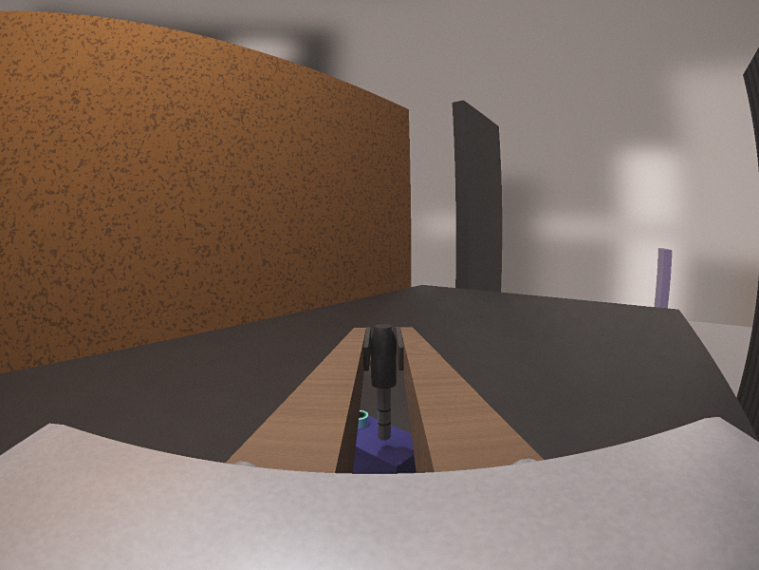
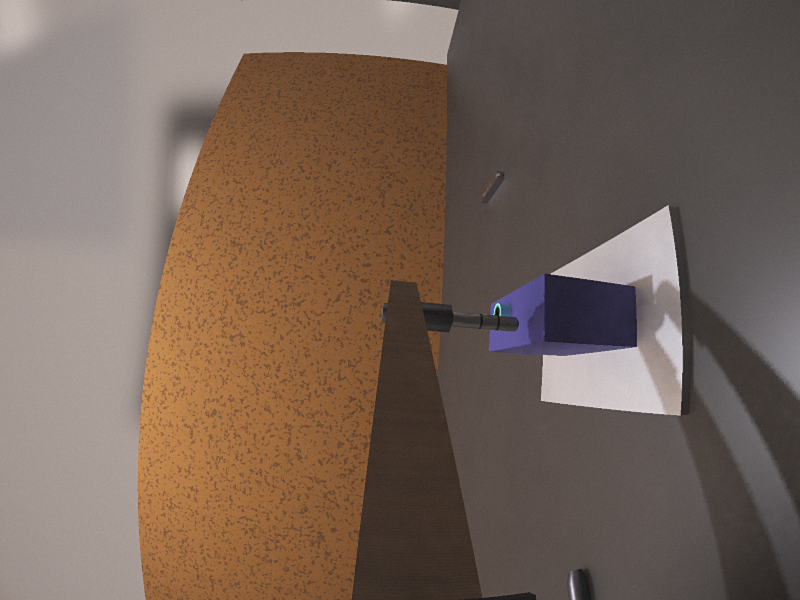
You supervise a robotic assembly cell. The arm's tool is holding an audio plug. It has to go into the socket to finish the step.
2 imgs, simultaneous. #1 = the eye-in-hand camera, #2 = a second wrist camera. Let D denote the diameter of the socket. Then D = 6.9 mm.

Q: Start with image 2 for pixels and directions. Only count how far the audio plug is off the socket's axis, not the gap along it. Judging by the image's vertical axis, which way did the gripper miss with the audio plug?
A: Down
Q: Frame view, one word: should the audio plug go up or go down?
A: up
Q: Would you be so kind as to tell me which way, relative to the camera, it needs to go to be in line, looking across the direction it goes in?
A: Away from the camera
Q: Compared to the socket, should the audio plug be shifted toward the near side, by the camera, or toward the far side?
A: Toward the far side, 27.8 mm.
